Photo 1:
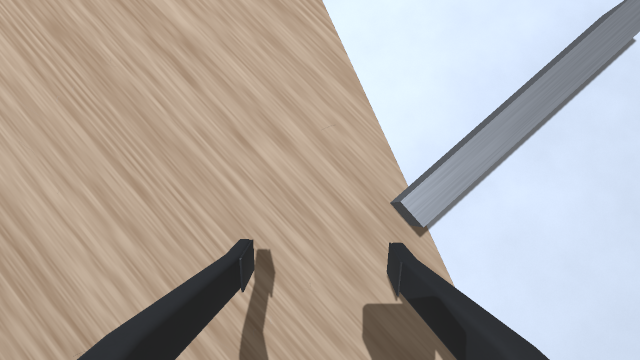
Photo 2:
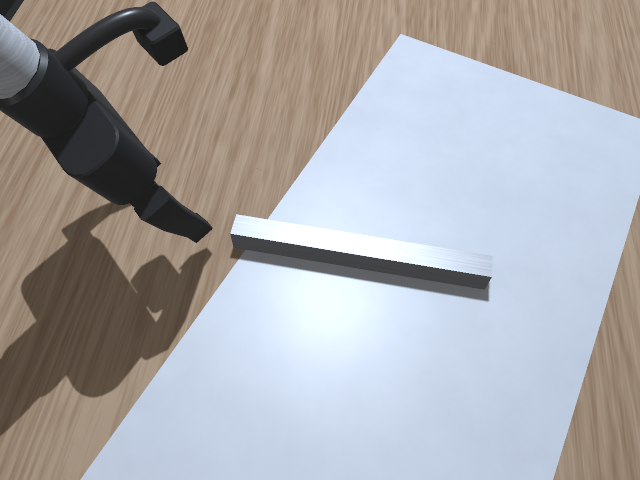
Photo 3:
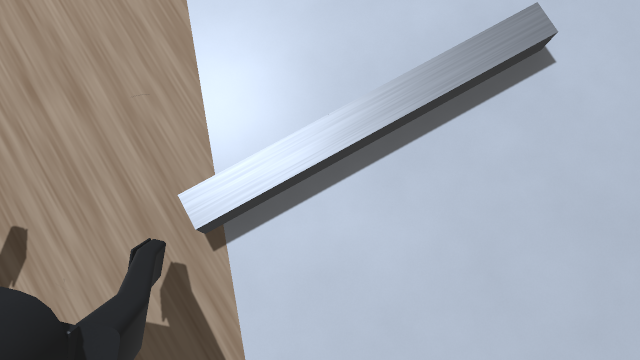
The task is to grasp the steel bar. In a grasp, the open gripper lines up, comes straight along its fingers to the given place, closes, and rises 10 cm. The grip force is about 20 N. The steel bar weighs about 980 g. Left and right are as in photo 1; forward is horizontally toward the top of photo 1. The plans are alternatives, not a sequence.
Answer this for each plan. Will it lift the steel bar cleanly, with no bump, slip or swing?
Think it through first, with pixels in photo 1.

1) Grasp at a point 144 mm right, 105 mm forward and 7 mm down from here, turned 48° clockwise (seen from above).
Open fingertips: (479, 62) and (567, 147)
Their height above the table: 16 mm
Way in: clear.
The fingers overlap it by 13 mm from their tips.
Width at the pads: 21 mm
Once gripped, the pads press on it head-on.
Weight: about 980 g
Center of mass: (523, 108)
The pads can hold that.
Answer: Yes.

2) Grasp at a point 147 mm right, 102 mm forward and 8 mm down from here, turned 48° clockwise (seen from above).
Open fingertips: (483, 66) and (571, 151)
Their height above the table: 15 mm
Way in: clear.
The fingers overlap it by 14 mm from their tips.
Width at the pads: 21 mm
Once gripped, the pads press on it head-on.
Weight: about 980 g
Center of mass: (523, 108)
The pads can hold that.
Answer: Yes.
